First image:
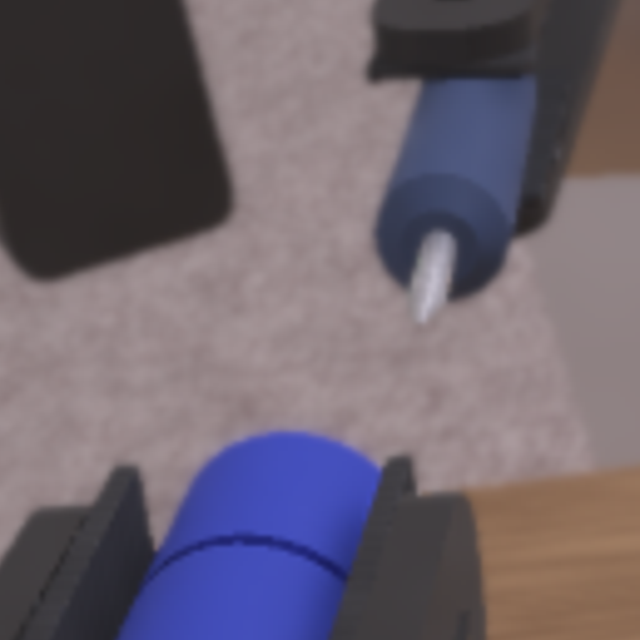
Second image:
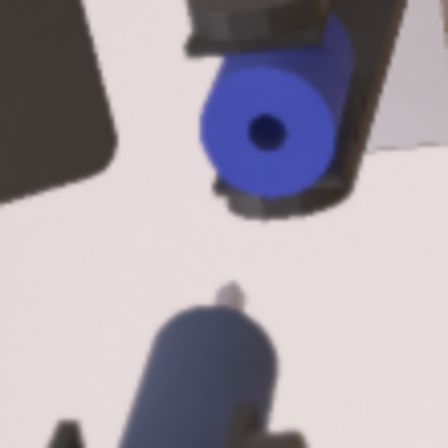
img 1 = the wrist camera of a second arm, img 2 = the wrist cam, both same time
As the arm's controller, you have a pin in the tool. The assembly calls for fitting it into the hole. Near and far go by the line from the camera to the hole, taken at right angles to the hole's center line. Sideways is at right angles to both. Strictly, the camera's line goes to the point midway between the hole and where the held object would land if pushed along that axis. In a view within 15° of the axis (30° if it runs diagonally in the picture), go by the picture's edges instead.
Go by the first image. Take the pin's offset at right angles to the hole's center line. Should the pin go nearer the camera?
No

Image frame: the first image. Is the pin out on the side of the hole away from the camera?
No

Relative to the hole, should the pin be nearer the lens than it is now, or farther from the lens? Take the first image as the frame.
Farther

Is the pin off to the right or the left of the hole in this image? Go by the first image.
The right

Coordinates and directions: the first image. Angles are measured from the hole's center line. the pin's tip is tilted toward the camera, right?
yes
